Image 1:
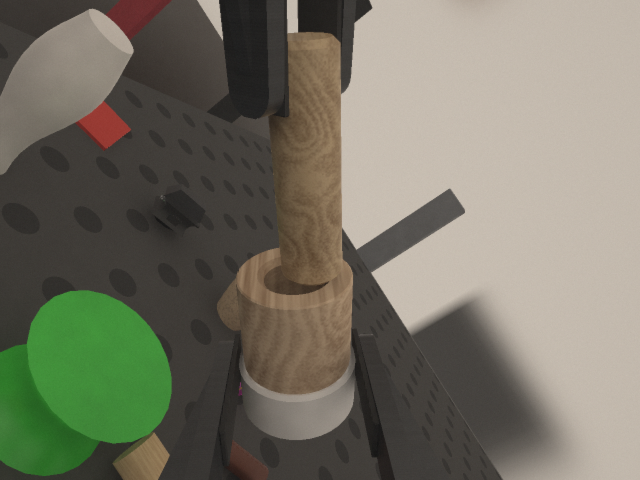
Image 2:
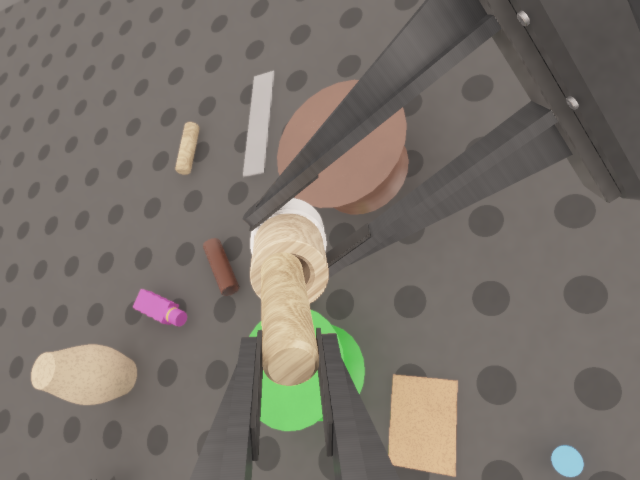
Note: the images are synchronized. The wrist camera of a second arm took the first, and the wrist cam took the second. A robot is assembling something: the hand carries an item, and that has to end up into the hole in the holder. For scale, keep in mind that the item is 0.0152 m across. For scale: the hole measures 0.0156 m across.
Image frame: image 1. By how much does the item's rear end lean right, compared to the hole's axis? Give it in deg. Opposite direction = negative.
-2
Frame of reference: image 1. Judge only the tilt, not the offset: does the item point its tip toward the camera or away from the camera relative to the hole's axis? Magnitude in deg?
2° away
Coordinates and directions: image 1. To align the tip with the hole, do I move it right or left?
Left
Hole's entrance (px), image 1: (294, 273)
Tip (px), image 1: (312, 271)
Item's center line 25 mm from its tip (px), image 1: (307, 178)
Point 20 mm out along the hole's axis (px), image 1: (292, 199)
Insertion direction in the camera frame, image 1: [0.00, 0.88, 0.47]
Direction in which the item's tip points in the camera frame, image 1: [0.03, 0.86, 0.51]
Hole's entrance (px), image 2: (289, 276)
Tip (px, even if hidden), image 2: (281, 269)
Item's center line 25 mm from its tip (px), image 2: (285, 306)
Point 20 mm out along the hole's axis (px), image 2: (290, 305)
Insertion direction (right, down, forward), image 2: [-0.08, -0.42, 0.91]
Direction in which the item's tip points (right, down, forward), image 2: [-0.12, -0.41, 0.90]
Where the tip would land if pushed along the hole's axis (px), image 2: (281, 268)
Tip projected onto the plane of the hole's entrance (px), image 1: (312, 272)
